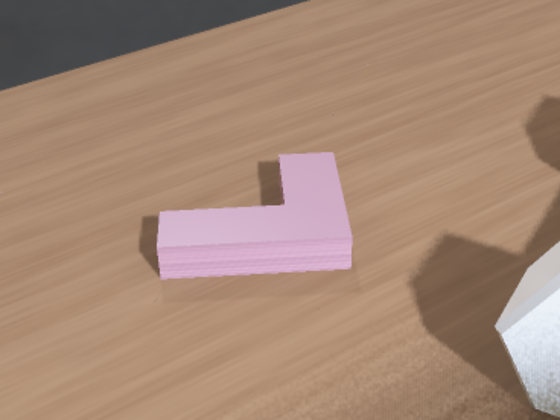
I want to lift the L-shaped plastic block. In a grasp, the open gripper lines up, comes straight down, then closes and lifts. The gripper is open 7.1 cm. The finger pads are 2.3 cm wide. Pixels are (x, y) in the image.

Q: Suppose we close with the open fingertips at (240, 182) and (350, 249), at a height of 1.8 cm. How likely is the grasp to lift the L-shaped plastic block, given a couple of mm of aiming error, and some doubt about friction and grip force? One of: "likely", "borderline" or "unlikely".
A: borderline
